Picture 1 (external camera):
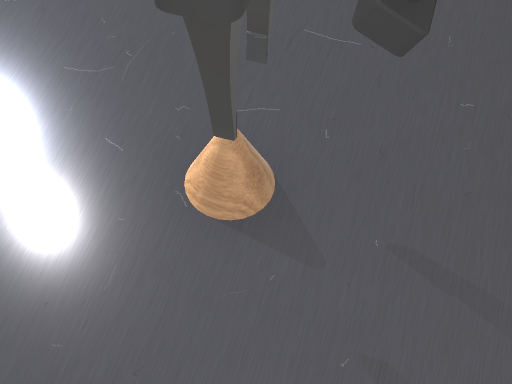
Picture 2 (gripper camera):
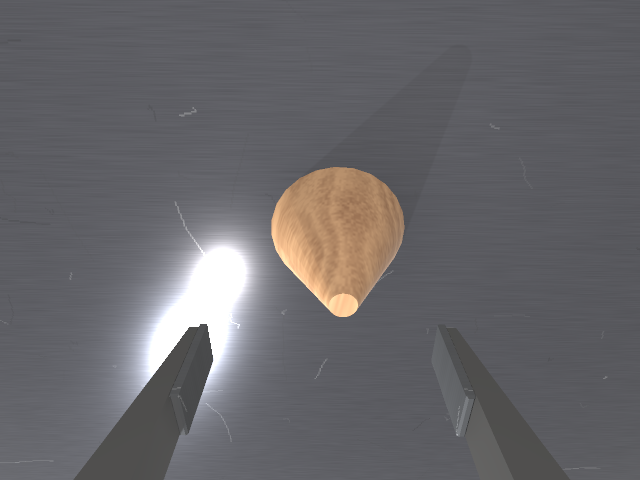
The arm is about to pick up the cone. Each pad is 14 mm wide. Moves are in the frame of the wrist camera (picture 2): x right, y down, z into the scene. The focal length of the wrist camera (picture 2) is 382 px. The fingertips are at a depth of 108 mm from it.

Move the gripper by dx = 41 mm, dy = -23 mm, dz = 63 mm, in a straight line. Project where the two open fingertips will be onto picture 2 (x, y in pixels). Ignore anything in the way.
(342, 253) and (483, 253)

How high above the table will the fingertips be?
17 mm

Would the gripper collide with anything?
Yes.
